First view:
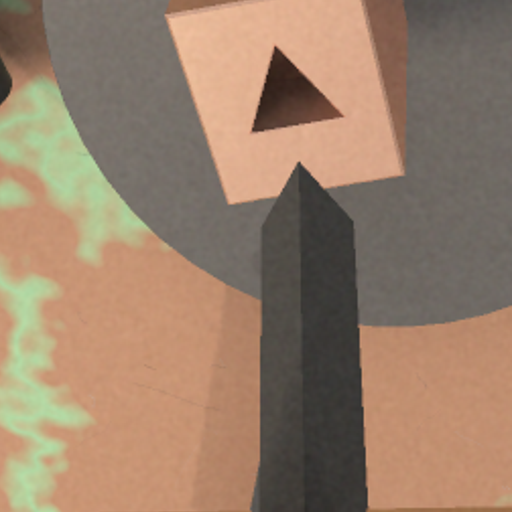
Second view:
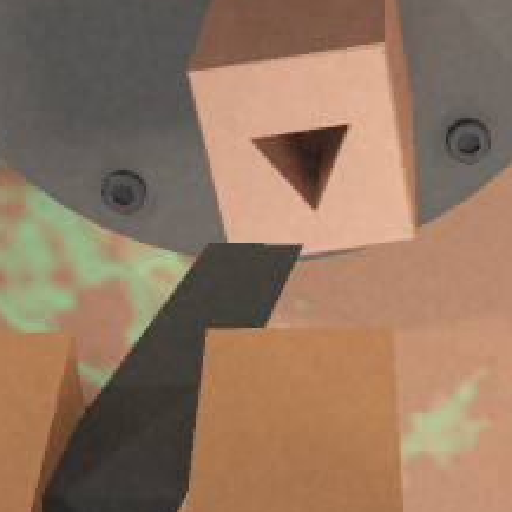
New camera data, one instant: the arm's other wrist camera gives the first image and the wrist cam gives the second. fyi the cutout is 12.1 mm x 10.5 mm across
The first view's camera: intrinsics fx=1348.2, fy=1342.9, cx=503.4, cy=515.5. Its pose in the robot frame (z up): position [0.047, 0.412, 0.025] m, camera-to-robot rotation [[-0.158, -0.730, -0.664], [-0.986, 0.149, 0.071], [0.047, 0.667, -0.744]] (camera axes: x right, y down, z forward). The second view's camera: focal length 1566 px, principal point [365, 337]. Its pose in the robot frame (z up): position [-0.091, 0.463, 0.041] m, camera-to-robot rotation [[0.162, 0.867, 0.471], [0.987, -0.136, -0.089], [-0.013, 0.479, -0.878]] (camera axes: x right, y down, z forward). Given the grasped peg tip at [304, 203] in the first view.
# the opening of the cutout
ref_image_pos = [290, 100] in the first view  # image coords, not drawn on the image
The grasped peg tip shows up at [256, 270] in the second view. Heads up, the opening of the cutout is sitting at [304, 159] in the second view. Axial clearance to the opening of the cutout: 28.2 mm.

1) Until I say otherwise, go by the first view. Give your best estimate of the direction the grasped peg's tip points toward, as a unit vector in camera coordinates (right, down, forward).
[-0.10, -0.81, 0.58]
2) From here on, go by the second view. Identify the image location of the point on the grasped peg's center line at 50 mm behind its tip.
[166, 432]
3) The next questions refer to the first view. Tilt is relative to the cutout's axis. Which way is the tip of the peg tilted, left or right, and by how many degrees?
Left, 6 degrees
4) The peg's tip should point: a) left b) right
b
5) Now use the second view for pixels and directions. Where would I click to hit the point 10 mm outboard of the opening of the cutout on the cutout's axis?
[300, 192]
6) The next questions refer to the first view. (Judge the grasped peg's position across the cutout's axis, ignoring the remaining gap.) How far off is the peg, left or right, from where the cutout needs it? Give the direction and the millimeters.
3.3 mm right
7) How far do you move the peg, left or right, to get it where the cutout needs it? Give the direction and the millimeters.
3.3 mm left
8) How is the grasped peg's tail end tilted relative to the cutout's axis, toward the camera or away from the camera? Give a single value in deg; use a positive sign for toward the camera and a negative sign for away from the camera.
-11
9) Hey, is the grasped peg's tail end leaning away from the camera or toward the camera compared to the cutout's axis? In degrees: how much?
away, 11°
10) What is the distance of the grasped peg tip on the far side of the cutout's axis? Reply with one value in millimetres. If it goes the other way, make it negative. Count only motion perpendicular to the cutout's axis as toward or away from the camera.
-1.9
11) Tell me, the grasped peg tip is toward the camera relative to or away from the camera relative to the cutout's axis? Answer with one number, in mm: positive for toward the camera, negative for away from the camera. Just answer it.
1.9
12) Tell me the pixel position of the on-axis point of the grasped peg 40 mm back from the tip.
[310, 498]
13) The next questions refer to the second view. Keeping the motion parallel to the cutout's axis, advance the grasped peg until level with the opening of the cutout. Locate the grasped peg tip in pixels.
[274, 167]
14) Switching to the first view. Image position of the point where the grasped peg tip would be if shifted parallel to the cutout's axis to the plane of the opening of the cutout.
[319, 91]
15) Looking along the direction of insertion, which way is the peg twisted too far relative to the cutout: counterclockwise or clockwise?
clockwise
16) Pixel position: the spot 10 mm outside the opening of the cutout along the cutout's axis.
[284, 136]
